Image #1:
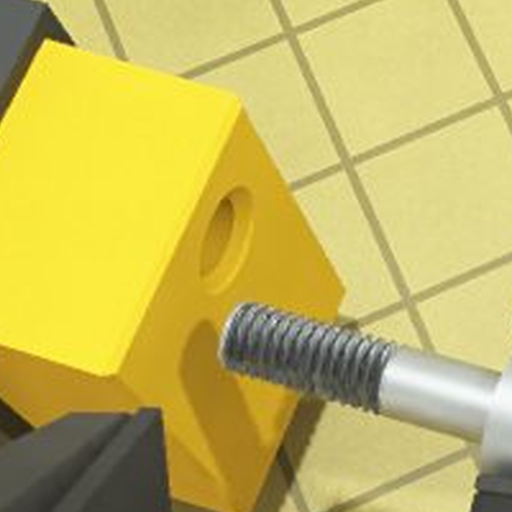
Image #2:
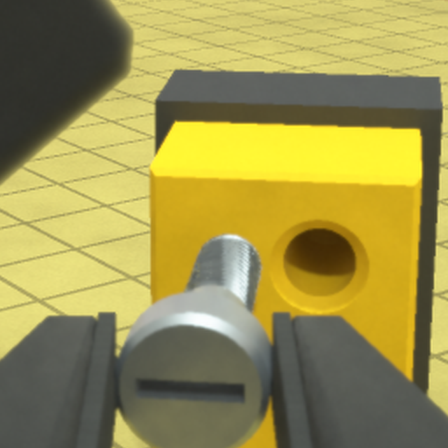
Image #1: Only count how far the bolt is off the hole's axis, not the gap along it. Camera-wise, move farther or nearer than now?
Farther
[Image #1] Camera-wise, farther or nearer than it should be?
Nearer
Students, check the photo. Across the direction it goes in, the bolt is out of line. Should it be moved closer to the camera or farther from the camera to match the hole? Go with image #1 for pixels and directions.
Farther
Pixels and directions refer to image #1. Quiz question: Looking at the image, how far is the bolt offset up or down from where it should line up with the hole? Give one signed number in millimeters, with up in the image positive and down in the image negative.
-9.3 mm
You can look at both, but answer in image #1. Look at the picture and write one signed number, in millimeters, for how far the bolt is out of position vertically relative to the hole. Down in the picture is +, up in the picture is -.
+9.3 mm
